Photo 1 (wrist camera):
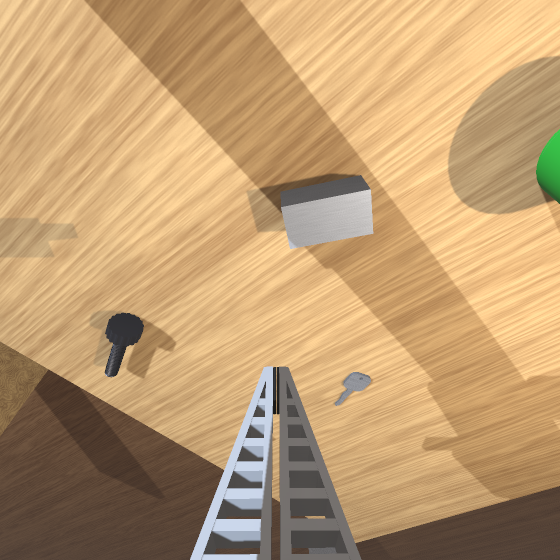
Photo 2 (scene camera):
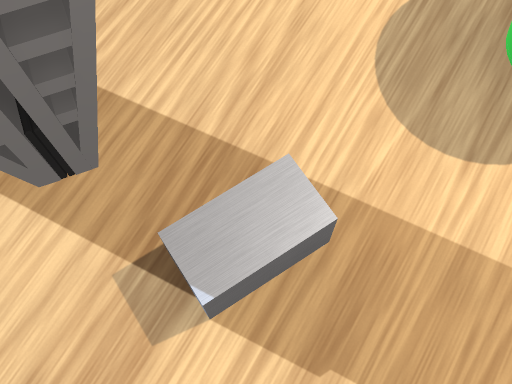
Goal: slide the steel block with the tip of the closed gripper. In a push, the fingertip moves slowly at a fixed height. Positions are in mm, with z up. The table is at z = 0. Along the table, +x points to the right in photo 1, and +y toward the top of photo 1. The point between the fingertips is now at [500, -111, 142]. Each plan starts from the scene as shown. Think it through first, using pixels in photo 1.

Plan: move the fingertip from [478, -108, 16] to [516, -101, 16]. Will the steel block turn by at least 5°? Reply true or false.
Center of mass: [325, 212]
Path: [245, 227] to [299, 218]
The line of the push goes through the center of mass.
That leaves almost no lever to turn it.
Answer: false

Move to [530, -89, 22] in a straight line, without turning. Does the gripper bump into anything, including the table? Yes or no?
Path of the gripper's tip: [276, 374] to [322, 204]
Height above the table: 142 mm to 22 mm
After 119 mm, a finger hits the steel block at [323, 204].
Answer: Yes

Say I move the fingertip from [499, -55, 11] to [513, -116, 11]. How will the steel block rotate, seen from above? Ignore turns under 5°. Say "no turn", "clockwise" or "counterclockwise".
Center of mass: [325, 212]
Path: [274, 146] to [294, 235]
Looking along the push, its line passes 25 mm right of the center of mass.
Pushing on the right turns it counterclockwise.
Answer: counterclockwise

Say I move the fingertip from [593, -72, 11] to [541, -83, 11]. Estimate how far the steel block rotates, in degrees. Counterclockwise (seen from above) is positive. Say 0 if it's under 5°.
Center of mass: [325, 212]
Path: [419, 173] to [337, 189]
Looking along the push, its line passes 13 mm right of the center of mass.
Pushing on the right turns it counterclockwise.
Answer: 20

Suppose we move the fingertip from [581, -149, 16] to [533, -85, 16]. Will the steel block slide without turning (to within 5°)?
Center of mass: [325, 212]
Path: [382, 276] to [326, 195]
Looking along the push, its line passes 7 mm right of the center of mass.
Pushing on the right turns it counterclockwise.
Answer: No.
